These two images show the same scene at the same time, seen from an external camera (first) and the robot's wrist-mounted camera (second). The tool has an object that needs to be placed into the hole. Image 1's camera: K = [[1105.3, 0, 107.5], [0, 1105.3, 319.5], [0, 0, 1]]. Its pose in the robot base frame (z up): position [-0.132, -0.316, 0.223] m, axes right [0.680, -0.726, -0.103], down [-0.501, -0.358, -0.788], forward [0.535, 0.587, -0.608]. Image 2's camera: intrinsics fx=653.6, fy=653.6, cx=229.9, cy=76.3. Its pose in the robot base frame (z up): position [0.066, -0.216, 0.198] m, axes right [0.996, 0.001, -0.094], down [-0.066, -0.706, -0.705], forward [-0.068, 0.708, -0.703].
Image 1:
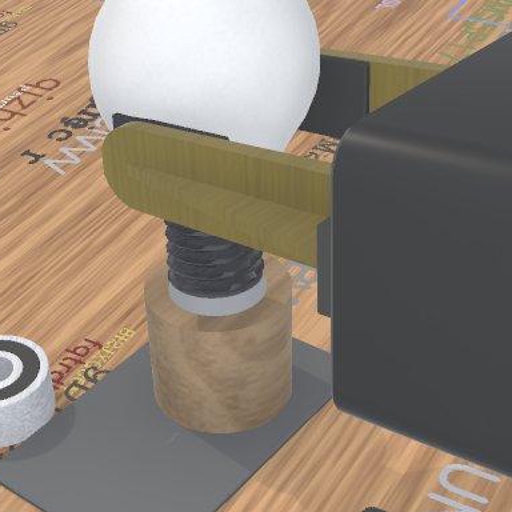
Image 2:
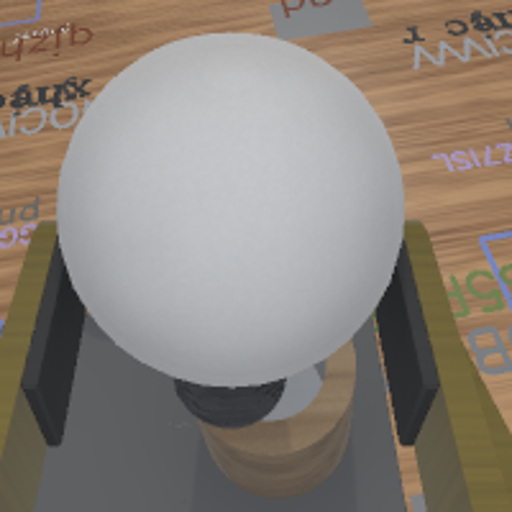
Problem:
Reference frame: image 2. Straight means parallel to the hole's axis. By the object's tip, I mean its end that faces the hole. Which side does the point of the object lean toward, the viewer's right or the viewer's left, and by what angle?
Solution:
The viewer's left, 6.1°
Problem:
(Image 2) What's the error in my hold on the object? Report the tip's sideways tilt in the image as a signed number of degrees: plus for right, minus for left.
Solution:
-6.1°
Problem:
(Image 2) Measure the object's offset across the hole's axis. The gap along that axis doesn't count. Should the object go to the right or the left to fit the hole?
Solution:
It should go to the right.
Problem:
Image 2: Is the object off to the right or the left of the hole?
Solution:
It's off to the left.
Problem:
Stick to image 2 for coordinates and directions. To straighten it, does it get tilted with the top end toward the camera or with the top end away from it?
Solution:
Top toward
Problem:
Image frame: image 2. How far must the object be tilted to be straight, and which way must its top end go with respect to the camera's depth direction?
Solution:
4.1 degrees, top end toward the camera
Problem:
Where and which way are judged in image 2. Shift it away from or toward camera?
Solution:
Away
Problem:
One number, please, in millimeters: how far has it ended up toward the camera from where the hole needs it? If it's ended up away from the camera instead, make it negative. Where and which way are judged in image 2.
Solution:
+5.2 mm
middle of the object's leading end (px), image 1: [216, 276]
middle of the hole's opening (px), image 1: [217, 286]
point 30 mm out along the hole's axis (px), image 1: [212, 194]
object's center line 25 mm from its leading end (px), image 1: [210, 190]
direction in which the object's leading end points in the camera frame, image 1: [0.10, 0.86, 0.50]
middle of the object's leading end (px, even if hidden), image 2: [230, 371]
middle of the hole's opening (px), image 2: [268, 359]
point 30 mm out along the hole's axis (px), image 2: [261, 301]
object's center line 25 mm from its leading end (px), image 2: [230, 310]
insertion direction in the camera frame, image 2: [0.09, 0.71, 0.70]
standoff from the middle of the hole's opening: 10.8 mm
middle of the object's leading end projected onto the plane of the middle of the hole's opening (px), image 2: [234, 389]
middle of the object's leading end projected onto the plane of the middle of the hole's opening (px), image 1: [217, 308]
